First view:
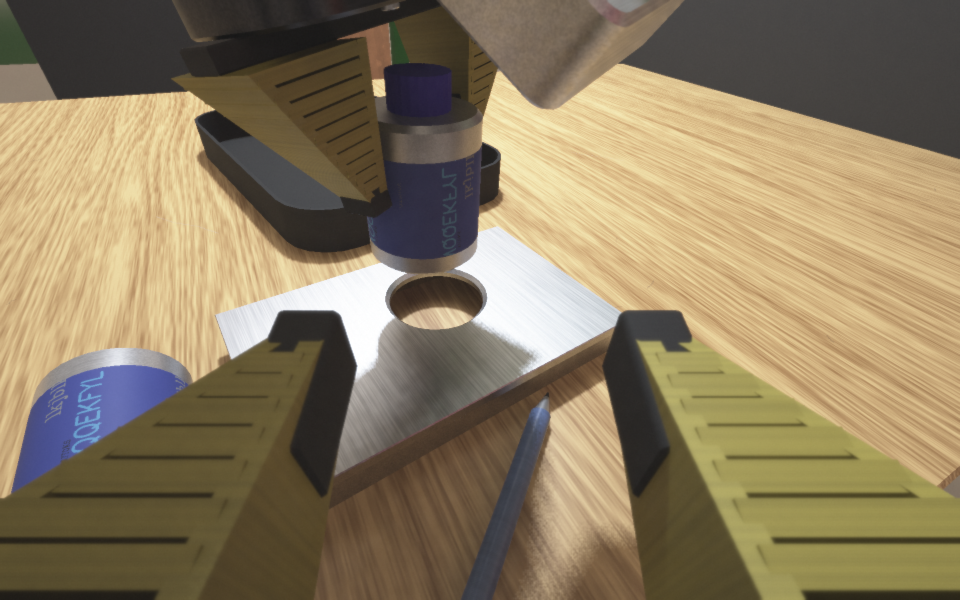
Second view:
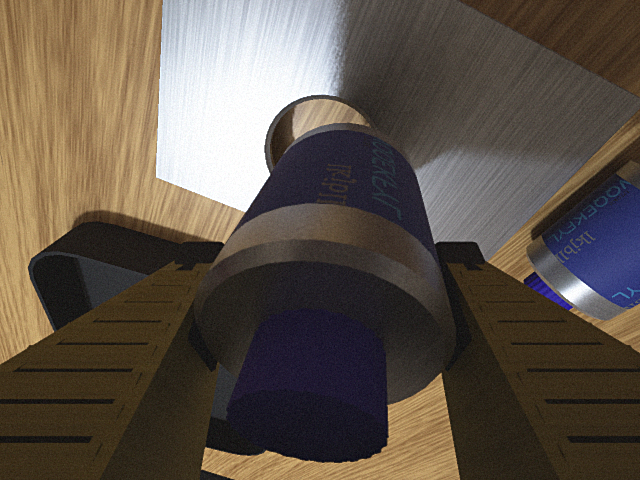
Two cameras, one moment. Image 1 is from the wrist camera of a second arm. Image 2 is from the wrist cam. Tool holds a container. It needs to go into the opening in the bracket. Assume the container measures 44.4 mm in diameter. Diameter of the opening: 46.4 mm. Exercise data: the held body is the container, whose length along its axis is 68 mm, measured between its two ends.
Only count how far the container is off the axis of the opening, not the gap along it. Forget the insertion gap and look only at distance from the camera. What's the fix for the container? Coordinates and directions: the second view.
Move it away from the camera.
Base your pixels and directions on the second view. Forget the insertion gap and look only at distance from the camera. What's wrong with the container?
Too close to the camera.
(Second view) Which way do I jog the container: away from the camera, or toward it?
away
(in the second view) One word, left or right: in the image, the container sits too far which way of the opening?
right
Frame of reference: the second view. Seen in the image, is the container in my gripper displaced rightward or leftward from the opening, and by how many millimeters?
Rightward, 11 mm
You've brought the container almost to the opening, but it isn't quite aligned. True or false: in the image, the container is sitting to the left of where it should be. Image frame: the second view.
False
